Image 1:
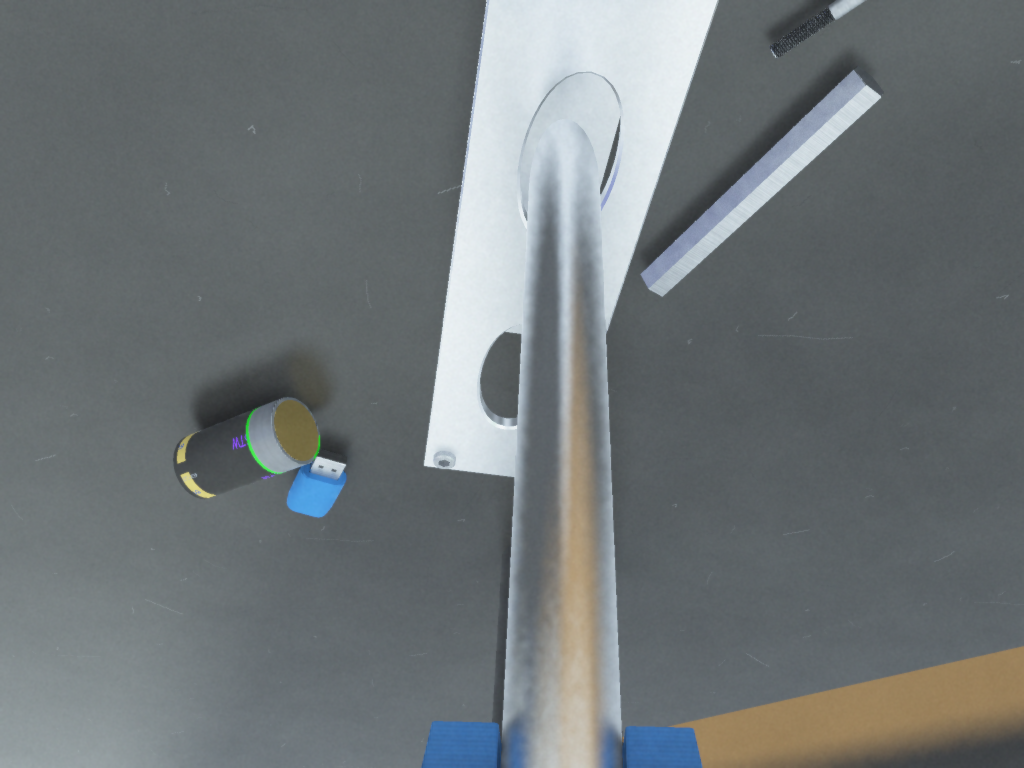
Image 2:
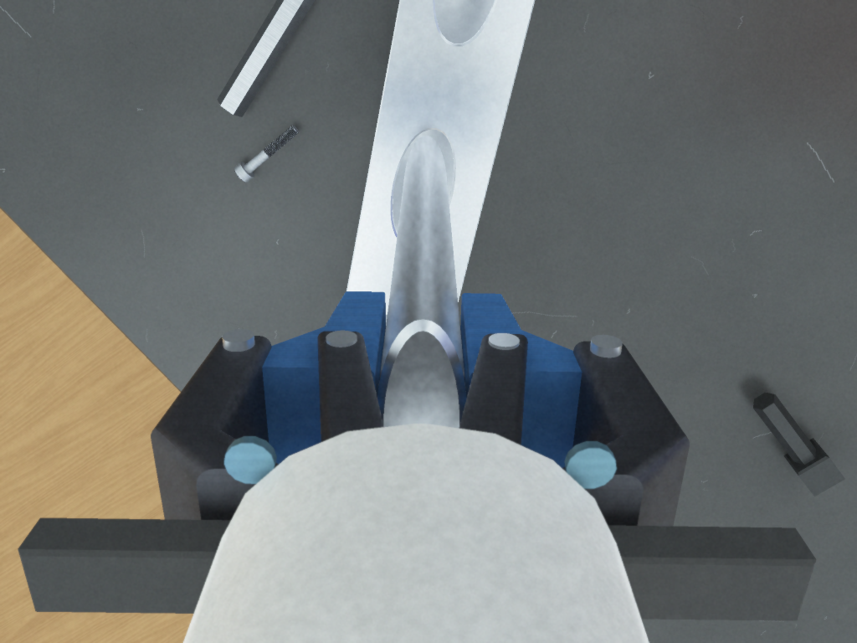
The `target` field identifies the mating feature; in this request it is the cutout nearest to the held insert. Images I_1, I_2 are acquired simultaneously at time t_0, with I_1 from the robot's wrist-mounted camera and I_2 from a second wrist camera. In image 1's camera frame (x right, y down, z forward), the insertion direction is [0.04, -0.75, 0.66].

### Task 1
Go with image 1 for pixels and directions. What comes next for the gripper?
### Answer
Roll the held insert 11 deg clockwise, as seen from its rear end. Move the held insert 1.9 mm toward the viewer. Then guide it straight in.
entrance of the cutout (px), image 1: [568, 165]
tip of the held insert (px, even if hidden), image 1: [564, 194]
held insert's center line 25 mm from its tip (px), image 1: [563, 280]
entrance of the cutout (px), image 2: [422, 190]
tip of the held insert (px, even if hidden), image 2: [425, 190]
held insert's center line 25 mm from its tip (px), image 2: [424, 213]
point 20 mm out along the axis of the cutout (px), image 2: [422, 208]
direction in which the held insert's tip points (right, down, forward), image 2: [0.00, -0.43, 0.90]
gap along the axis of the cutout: 6.7 mm
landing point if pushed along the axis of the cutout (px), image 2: [425, 184]
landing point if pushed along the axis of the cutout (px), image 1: [564, 173]
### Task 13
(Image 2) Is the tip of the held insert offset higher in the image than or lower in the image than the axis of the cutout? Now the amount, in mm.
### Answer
1.9 mm higher
